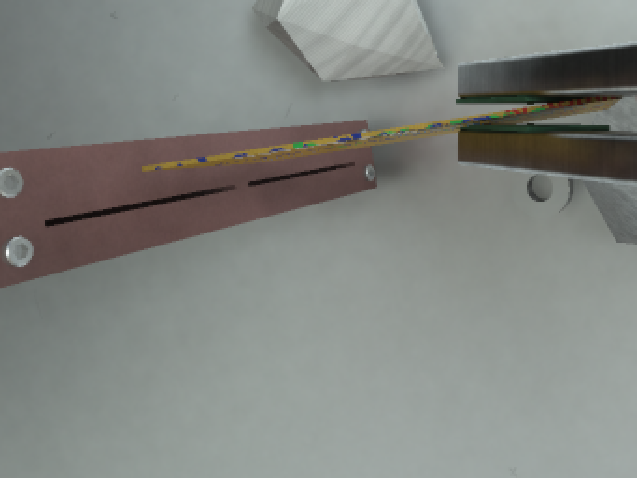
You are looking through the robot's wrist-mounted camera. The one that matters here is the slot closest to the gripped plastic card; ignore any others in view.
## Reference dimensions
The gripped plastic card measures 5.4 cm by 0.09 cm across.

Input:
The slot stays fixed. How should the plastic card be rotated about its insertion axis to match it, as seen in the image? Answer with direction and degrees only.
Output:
counterclockwise 2 degrees
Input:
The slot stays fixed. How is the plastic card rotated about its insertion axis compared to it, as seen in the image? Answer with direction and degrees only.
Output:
clockwise 2 degrees
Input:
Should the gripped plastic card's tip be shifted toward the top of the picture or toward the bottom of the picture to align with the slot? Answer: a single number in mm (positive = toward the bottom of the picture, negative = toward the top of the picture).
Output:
6.3
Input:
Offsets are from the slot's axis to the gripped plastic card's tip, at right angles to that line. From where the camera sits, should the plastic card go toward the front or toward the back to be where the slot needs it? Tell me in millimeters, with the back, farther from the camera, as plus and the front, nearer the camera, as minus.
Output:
-1.9 mm
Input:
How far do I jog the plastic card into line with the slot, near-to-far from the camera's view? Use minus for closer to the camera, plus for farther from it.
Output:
-1.9 mm
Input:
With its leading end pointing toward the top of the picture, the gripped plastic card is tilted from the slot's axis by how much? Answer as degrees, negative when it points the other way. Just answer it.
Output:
0
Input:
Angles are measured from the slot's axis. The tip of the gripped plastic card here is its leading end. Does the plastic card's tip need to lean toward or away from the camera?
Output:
It needs to lean away from the camera.
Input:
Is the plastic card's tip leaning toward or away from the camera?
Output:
It's leaning toward the camera.
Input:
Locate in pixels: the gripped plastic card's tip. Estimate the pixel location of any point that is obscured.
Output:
(211, 164)
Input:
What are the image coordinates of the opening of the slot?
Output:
(154, 202)
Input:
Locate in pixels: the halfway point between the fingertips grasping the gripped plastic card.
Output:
(494, 113)
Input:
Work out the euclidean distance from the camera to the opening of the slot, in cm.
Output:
18.4 cm
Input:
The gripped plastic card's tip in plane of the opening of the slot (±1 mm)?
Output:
no
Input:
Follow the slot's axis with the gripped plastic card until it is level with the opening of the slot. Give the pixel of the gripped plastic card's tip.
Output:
(157, 172)
